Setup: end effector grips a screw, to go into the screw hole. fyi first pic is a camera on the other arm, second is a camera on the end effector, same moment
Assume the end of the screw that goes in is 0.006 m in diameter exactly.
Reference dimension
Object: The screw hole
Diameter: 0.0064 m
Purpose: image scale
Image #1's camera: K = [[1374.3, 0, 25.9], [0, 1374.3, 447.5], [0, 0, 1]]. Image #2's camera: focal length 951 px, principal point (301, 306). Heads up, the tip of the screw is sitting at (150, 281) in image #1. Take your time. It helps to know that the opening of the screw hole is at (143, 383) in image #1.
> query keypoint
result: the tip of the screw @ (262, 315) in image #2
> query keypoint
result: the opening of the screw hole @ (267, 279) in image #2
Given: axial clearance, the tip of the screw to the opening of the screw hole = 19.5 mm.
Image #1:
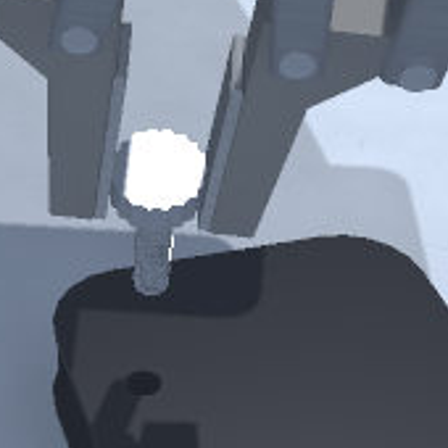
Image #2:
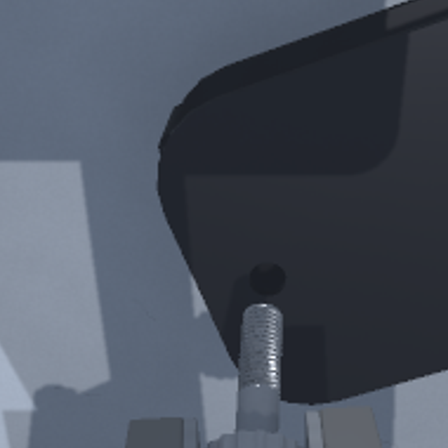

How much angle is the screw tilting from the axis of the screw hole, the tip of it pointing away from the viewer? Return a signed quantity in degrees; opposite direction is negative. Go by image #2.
-19
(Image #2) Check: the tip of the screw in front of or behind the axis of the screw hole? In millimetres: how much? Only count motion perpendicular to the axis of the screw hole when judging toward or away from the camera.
4.2 mm in front
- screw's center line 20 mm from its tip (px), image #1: (155, 212)
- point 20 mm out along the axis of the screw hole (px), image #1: (149, 295)
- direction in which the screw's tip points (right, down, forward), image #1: [0.05, 0.42, 0.91]
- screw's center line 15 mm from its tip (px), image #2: (258, 397)
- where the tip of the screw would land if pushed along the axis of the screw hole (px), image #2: (267, 256)
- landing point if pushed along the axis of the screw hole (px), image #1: (144, 366)
